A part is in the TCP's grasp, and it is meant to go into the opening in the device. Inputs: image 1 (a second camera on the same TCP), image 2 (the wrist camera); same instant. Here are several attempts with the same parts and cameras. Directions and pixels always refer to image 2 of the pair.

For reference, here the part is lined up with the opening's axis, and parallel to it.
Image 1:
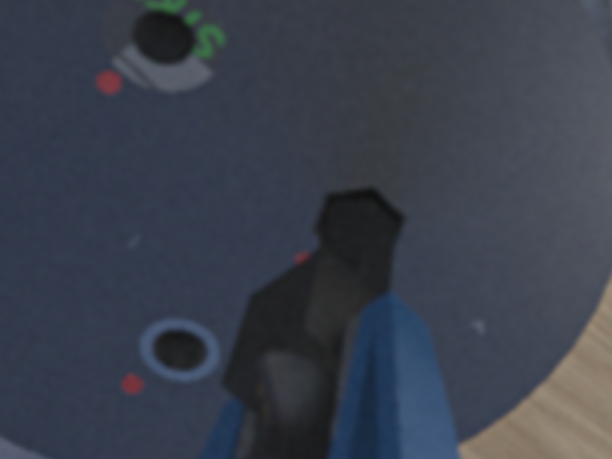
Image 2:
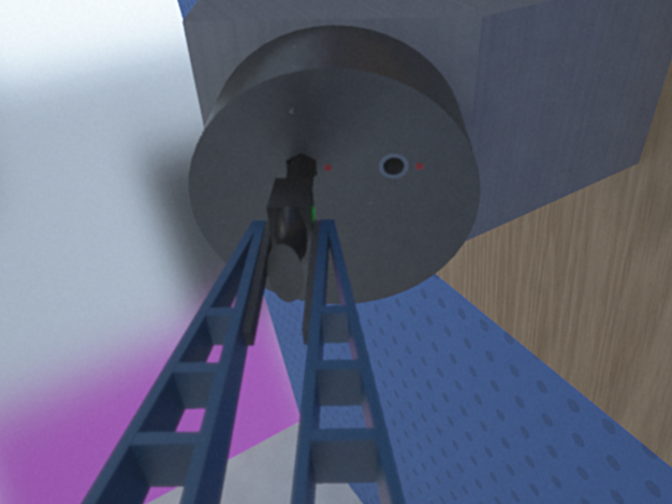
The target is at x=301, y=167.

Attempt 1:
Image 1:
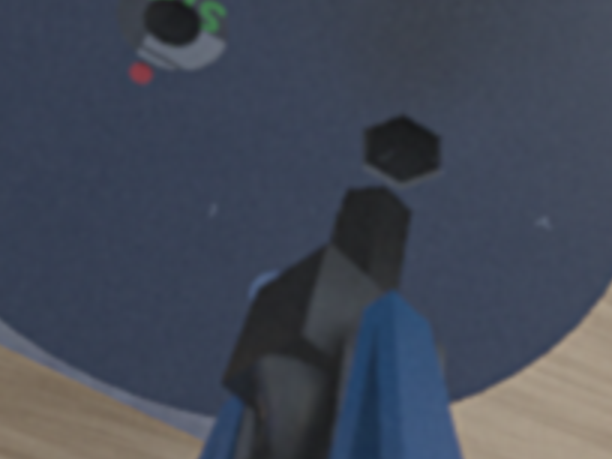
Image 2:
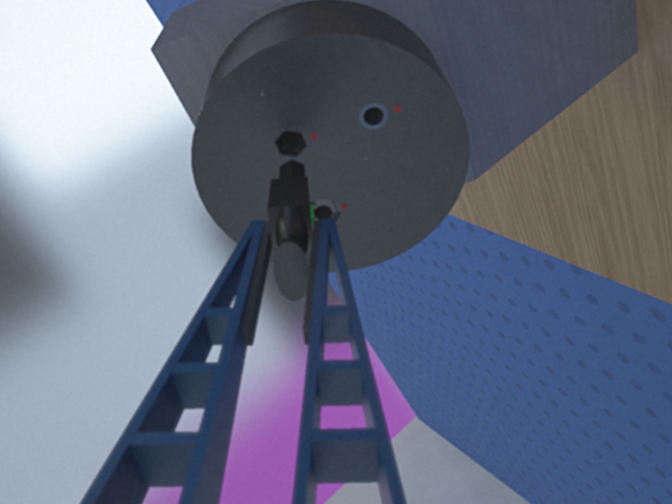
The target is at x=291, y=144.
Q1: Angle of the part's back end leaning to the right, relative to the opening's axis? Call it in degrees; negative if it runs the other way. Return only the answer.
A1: 0
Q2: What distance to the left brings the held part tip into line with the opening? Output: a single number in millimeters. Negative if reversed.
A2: 1
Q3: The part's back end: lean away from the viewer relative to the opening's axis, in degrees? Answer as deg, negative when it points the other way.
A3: 0
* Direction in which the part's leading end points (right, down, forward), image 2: [-0.11, -0.56, 0.82]

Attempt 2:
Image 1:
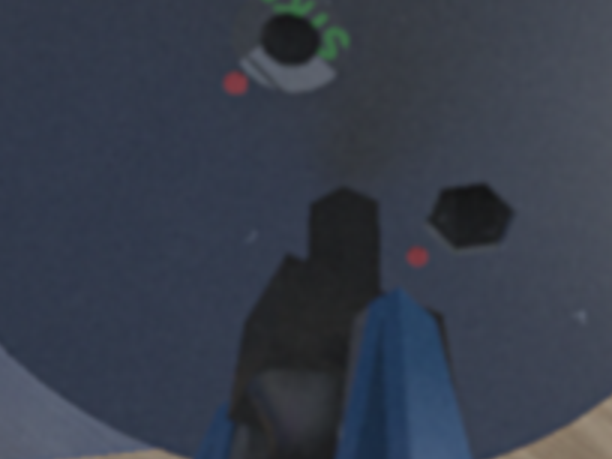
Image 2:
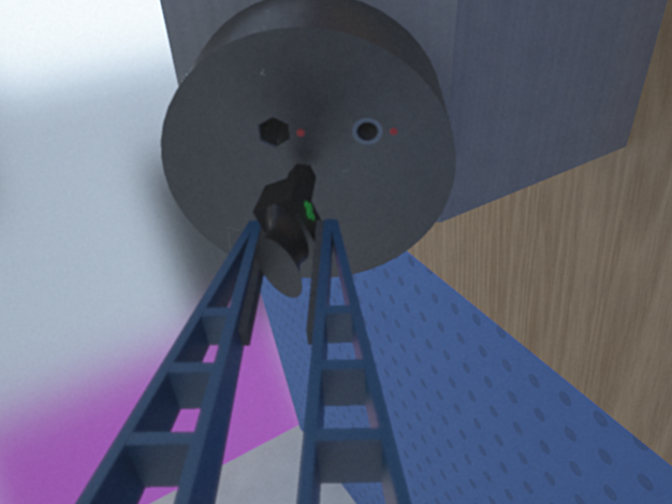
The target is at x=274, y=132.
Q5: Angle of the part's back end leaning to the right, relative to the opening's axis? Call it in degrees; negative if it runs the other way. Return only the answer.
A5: -2
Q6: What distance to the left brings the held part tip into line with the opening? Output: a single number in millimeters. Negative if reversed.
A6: 9
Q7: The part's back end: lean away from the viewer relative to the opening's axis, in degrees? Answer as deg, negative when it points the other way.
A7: -3
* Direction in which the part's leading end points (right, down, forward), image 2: [0.02, -0.51, 0.86]
